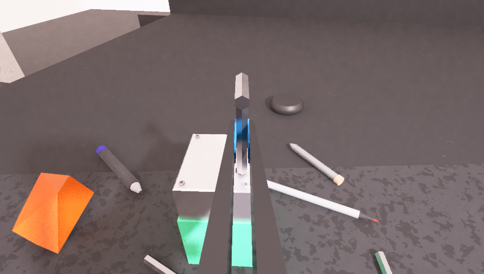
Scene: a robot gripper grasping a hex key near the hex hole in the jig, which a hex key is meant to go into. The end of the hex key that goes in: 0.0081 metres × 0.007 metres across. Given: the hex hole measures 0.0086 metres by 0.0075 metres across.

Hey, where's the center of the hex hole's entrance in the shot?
(241, 170)
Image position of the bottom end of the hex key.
(242, 171)
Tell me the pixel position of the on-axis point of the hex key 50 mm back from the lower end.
(242, 110)
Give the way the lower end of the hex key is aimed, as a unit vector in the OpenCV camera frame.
[0.00, 0.81, 0.59]
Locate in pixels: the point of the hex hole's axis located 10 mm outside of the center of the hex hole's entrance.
(240, 160)
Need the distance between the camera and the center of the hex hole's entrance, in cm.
19.0 cm
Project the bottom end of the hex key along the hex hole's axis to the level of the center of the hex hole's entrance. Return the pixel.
(242, 172)
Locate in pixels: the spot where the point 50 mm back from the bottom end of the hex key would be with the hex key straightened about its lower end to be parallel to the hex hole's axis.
(240, 110)
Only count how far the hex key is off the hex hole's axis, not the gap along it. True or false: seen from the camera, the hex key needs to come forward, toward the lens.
False
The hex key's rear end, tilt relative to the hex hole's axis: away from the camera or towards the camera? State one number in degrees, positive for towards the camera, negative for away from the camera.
0
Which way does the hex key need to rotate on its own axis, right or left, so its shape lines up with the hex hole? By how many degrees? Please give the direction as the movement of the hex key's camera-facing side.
Can't tell exactly from this view: probably between 25° left and 5° right. I'd look again from closer, or from another side.
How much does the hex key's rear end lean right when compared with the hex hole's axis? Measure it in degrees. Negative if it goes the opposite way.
1
